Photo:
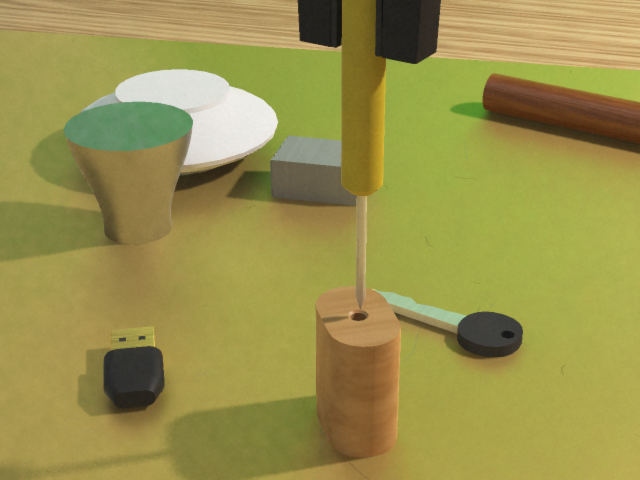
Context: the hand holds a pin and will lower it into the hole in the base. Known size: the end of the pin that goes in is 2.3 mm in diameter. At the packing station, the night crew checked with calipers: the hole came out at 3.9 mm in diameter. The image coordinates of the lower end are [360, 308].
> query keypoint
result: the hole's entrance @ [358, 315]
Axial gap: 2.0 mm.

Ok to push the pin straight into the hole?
Yes. It's lined up and straight, so guide it straight in.

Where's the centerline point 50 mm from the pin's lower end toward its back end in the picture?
[363, 115]

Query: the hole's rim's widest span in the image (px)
16 px

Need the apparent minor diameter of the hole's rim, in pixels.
9 px

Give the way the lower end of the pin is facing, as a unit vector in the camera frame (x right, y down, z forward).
[0.00, 0.88, 0.47]

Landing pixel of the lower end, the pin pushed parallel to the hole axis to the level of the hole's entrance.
[360, 315]
